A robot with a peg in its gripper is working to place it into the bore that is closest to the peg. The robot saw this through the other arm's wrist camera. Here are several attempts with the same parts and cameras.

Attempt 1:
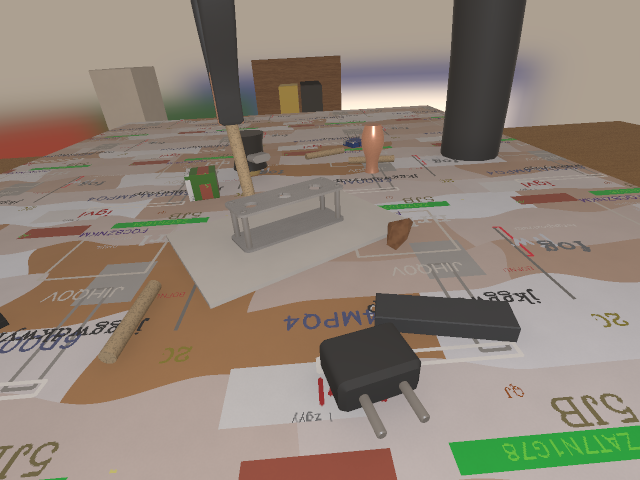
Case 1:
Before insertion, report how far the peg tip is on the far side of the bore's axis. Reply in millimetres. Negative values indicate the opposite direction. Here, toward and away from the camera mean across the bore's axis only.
-0.2
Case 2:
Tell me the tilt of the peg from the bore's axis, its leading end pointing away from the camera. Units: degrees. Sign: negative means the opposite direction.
-10
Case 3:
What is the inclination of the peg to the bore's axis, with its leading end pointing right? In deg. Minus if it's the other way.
5

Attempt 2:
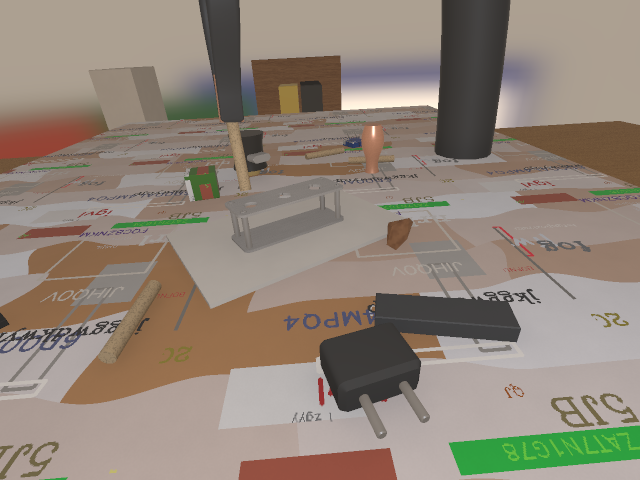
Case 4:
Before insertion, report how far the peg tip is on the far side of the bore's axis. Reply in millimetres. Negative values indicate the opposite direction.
10.5
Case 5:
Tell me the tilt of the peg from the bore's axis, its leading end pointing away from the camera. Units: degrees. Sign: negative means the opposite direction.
-19
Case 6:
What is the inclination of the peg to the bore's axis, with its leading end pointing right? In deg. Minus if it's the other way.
2

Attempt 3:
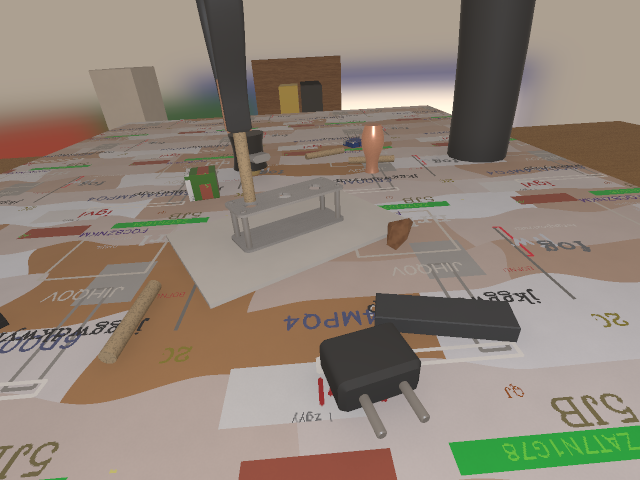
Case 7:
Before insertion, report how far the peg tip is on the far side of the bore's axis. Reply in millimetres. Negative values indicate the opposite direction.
0.0
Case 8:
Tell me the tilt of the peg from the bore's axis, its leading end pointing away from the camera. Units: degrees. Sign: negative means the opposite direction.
0
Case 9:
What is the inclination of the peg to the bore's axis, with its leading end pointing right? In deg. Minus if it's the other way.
0

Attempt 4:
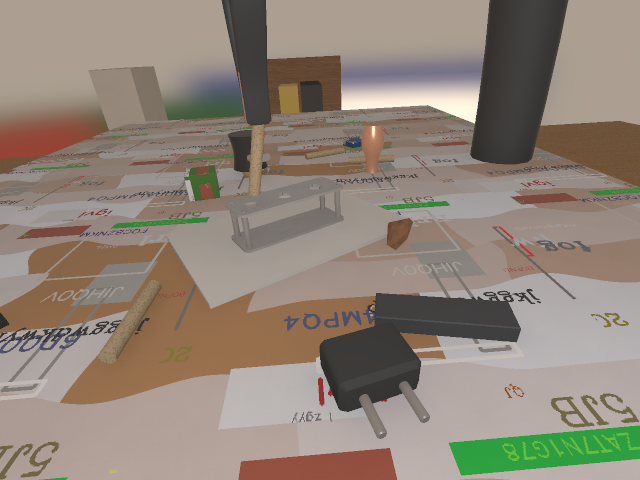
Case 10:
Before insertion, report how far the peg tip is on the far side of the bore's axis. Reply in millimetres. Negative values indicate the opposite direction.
1.0
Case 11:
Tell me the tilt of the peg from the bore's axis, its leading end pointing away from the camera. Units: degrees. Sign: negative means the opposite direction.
-1
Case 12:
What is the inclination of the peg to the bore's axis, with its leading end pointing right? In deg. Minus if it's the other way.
-12
